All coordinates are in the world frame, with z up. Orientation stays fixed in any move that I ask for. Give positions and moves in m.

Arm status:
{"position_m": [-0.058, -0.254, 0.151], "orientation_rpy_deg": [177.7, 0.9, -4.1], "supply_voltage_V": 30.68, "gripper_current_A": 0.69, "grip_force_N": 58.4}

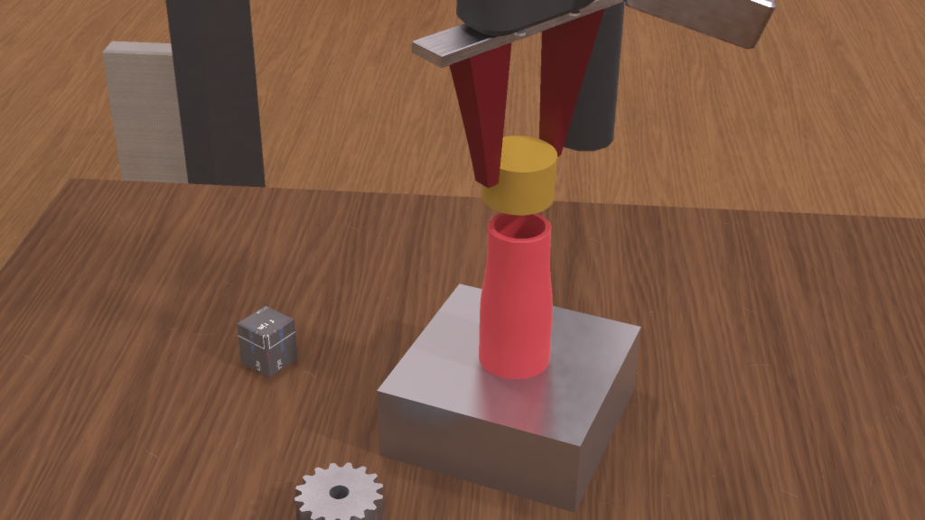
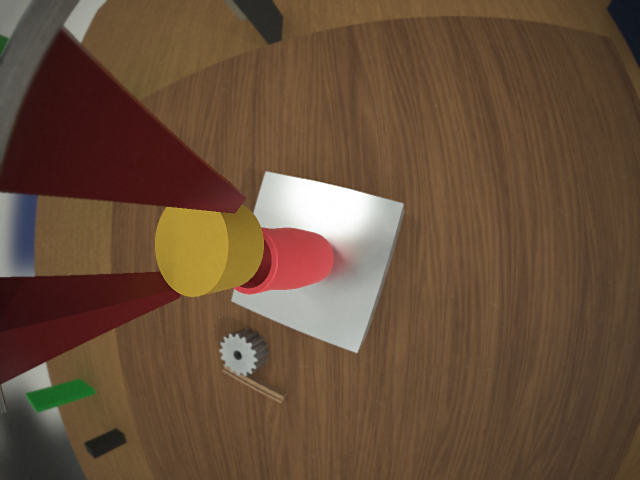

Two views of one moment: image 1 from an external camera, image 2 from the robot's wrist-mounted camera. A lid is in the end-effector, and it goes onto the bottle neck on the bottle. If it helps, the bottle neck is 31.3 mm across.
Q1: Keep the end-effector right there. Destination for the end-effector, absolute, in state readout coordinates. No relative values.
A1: [-0.058, -0.254, 0.151]

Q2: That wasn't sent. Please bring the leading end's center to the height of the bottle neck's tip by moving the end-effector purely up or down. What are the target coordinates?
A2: [-0.058, -0.254, 0.138]
